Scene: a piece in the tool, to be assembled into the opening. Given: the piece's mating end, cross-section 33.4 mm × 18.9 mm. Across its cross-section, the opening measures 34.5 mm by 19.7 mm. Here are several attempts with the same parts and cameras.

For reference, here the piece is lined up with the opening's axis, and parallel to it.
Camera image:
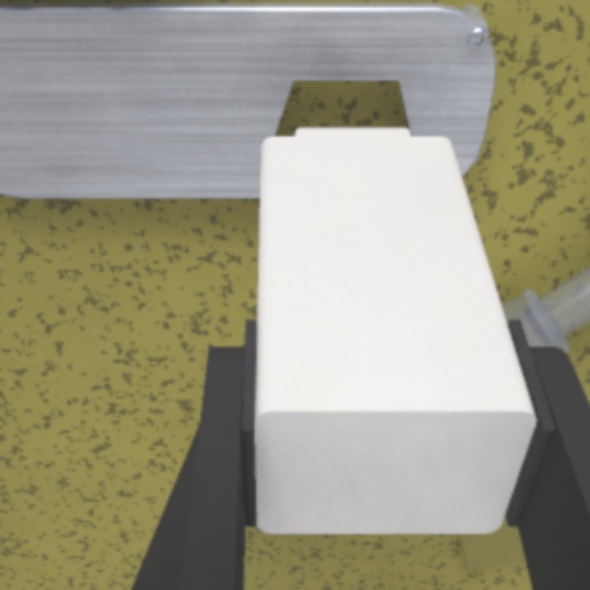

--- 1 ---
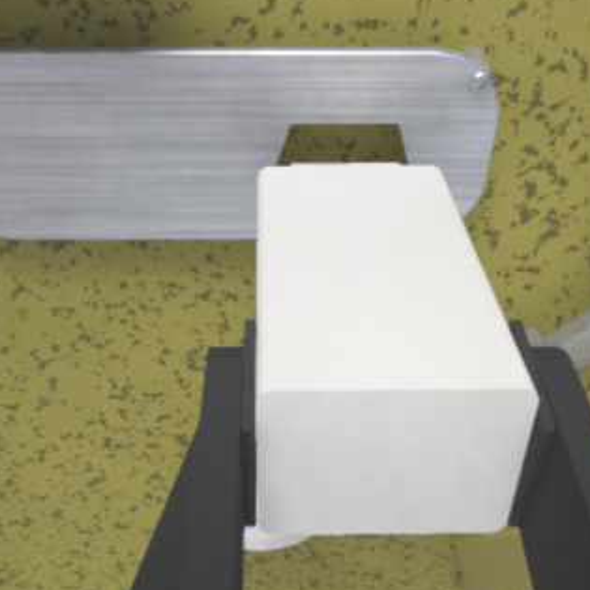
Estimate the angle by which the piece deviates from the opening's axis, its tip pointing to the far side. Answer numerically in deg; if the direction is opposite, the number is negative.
7
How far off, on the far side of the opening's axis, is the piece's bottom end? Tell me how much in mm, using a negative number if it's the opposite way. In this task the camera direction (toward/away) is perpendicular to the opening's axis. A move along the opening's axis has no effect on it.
3.1
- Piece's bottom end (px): [342, 206]
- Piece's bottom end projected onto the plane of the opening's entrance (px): [340, 182]

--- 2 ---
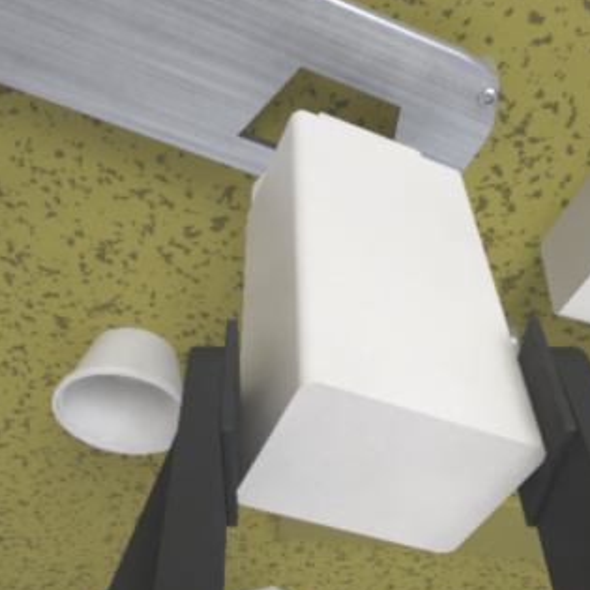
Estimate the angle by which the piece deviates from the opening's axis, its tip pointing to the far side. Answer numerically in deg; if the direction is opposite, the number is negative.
7
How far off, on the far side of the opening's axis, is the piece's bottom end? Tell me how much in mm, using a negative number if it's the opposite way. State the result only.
1.4
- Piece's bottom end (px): [348, 171]
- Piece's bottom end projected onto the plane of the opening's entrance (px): [349, 133]

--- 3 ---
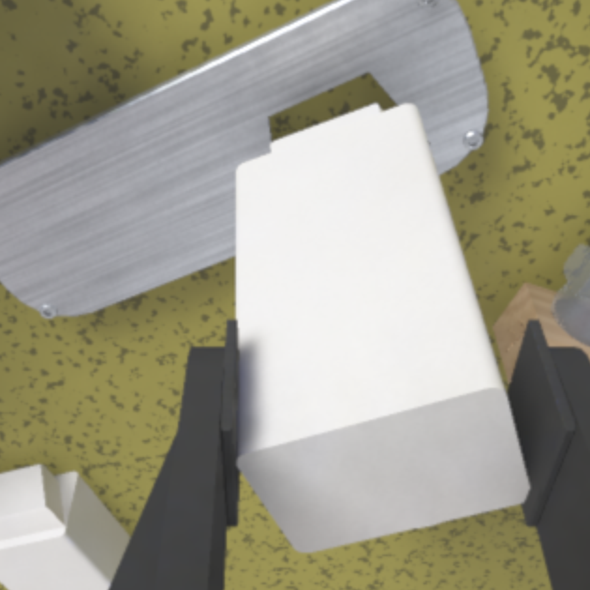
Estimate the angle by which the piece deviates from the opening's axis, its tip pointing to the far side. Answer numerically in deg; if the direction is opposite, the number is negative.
-2
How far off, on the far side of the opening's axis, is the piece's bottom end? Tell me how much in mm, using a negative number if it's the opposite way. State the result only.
-0.3
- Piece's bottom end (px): [338, 162]
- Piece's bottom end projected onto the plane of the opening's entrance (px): [335, 135]
